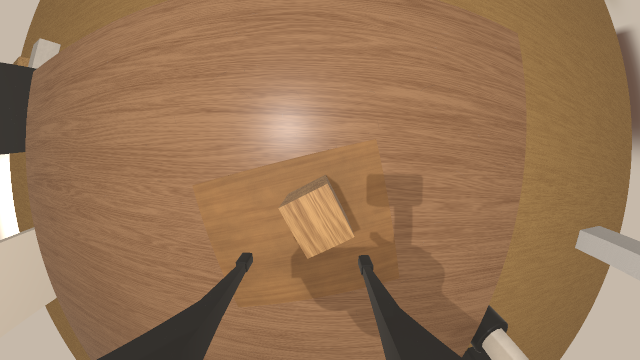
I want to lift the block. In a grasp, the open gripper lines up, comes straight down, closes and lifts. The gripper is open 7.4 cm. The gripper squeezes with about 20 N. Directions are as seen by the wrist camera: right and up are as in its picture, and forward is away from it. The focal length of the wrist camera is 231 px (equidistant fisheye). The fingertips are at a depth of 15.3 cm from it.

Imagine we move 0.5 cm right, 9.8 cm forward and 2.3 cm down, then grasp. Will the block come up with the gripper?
No.

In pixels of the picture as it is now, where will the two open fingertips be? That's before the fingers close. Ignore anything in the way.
(282, 248) and (348, 249)

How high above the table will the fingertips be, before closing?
4.5 cm
